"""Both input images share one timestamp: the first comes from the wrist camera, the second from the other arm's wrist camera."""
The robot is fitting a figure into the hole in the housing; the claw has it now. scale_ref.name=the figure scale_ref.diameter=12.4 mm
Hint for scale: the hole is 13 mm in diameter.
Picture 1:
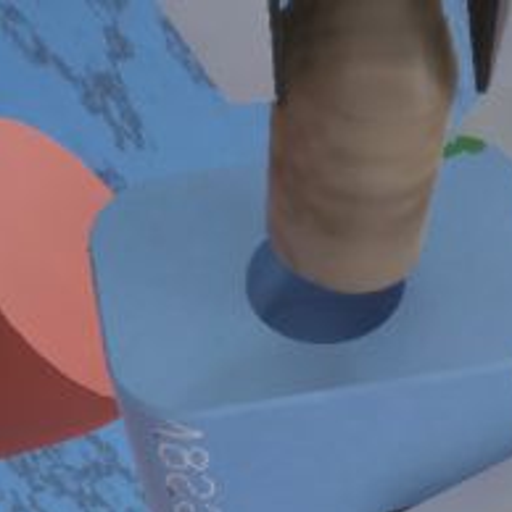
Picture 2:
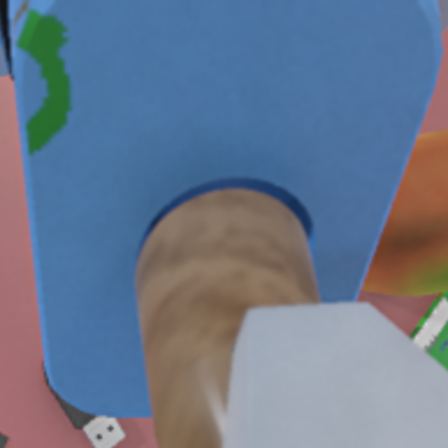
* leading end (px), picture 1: (343, 235)
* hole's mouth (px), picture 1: (324, 279)
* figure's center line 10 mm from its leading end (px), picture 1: (362, 95)
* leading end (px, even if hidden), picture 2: (221, 273)
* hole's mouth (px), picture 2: (226, 258)
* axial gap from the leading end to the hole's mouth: 2.8 mm
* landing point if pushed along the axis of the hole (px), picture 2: (217, 238)
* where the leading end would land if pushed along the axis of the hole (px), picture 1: (344, 268)
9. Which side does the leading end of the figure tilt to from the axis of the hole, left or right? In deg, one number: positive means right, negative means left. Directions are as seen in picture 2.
-3.4
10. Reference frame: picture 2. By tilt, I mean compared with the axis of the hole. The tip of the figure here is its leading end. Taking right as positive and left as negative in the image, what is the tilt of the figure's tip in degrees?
-3.4°
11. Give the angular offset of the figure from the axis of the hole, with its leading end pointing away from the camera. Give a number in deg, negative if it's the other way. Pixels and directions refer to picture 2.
7.7
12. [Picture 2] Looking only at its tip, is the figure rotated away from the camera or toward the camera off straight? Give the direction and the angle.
Away from the camera, 7.7°
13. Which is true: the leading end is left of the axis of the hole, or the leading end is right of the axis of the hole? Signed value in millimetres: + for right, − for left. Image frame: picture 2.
-0.5
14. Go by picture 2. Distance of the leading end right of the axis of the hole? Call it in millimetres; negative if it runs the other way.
-0.5
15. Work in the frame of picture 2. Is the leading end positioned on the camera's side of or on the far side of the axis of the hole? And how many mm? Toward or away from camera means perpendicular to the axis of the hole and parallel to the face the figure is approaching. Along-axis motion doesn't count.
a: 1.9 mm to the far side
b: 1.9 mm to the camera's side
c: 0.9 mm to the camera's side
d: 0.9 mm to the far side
b
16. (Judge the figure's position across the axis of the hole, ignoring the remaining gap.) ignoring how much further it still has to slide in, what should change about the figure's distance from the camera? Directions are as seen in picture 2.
make it farther
